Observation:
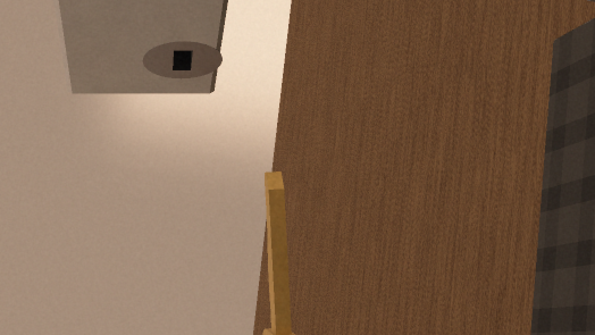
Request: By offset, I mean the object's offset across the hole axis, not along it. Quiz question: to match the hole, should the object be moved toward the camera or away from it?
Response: Toward it

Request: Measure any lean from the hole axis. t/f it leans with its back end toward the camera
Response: false

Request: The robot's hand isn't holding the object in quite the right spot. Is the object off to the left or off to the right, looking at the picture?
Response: It's off to the right.

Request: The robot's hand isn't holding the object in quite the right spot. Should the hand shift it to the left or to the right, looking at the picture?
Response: It should shift it to the left.

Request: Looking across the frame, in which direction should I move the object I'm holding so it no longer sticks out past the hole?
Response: To the left.
